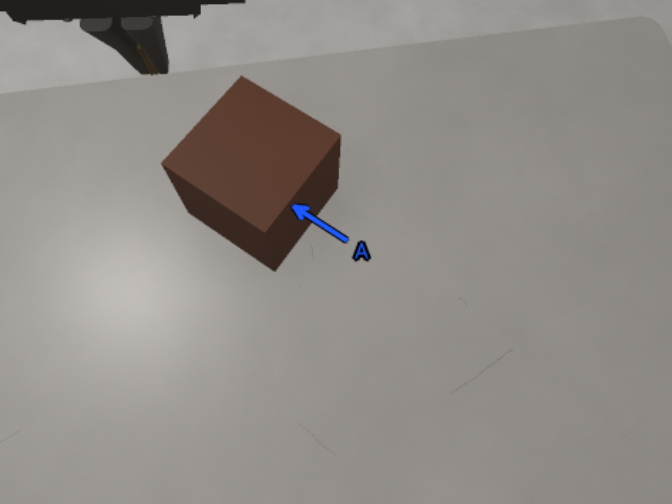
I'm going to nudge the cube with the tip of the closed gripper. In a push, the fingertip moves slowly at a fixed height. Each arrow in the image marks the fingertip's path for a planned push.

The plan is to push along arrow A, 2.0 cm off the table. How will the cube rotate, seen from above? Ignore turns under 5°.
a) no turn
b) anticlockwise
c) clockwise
a
